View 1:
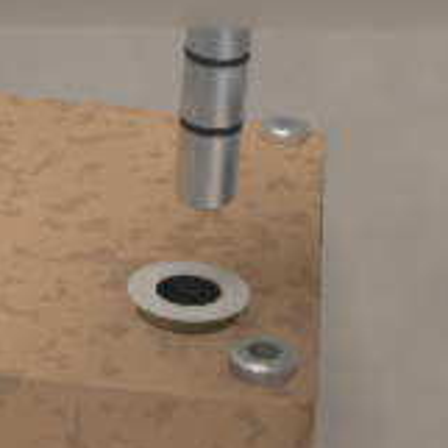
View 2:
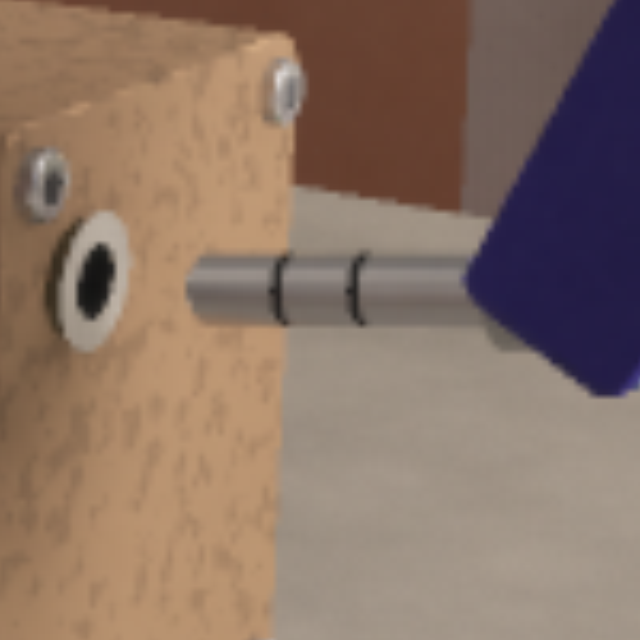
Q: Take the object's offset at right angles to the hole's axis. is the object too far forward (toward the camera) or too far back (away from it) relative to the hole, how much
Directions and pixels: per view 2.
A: too far forward, 1.1 mm

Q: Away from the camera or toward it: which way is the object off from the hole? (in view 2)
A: toward

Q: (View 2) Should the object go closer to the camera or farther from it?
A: Farther

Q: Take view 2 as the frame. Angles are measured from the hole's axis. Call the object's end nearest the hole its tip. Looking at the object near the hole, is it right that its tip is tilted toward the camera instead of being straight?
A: No

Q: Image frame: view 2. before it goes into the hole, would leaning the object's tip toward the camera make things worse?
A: no

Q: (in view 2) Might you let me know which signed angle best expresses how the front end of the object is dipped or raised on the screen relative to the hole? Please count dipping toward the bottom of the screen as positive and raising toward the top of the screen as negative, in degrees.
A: +7.6°

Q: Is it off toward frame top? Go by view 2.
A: Yes
